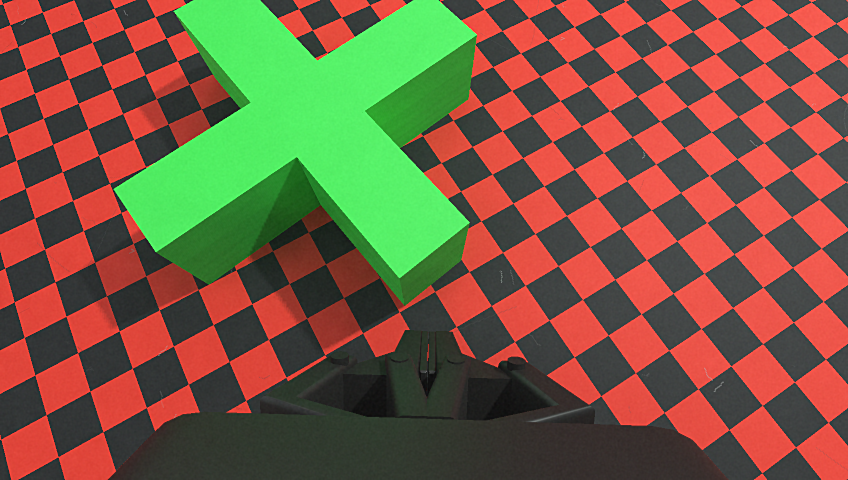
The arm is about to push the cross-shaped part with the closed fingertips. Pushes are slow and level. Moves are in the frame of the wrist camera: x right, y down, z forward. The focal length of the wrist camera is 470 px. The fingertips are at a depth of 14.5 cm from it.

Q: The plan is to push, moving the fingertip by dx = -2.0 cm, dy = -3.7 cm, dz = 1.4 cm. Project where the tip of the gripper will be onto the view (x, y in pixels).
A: [368, 242]

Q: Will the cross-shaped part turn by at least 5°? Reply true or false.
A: false

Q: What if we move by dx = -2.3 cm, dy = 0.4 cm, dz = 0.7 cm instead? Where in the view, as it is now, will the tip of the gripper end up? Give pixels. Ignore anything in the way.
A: [357, 371]

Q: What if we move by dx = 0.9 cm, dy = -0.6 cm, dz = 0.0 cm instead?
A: [456, 343]
